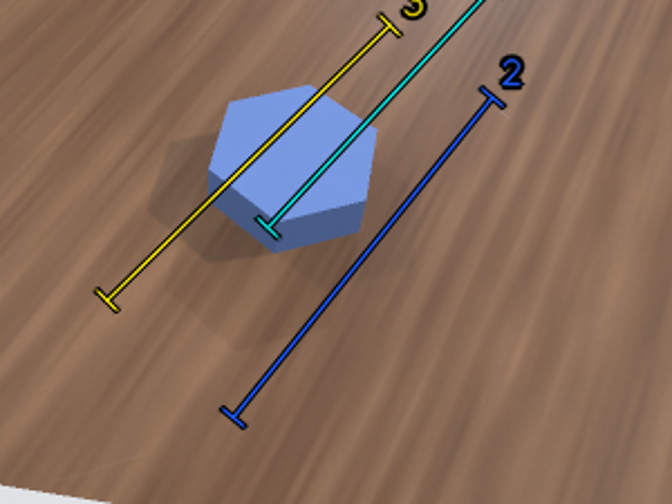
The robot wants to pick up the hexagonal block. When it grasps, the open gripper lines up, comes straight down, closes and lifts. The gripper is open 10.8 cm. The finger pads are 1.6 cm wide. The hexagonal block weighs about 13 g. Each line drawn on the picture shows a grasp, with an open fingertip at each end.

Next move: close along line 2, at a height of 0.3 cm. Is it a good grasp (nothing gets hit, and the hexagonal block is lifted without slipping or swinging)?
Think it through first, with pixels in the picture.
Open fingertips: (233, 417) and (492, 97)
Way in: clear.
The fingers overlap it by 1.0 cm from their tips.
They meet a corner or a slope.
That's too steep for friction to hold.
Answer: No.
